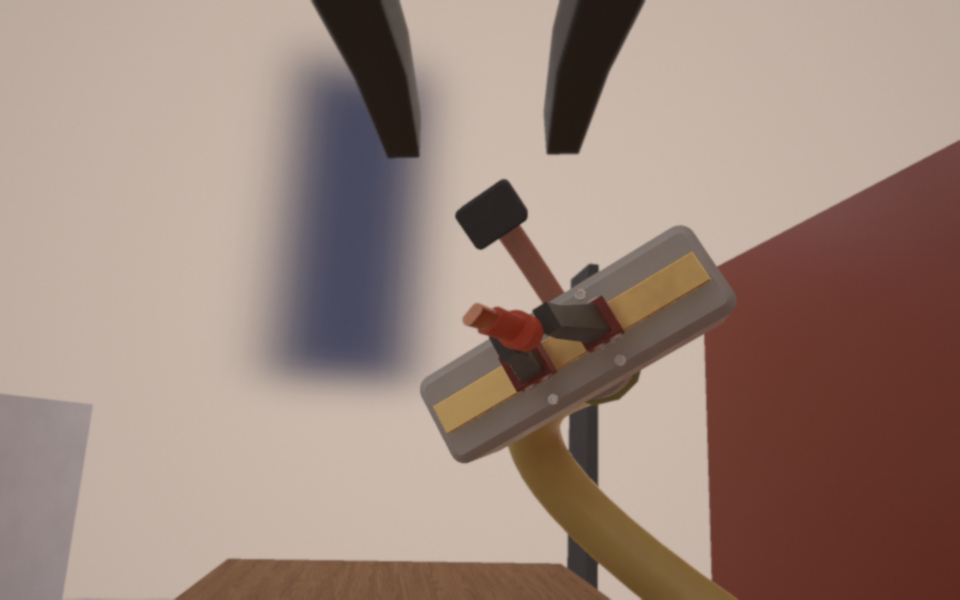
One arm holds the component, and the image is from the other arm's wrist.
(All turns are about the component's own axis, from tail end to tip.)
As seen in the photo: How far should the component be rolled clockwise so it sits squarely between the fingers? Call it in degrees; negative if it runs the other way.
19

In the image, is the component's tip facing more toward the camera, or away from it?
toward
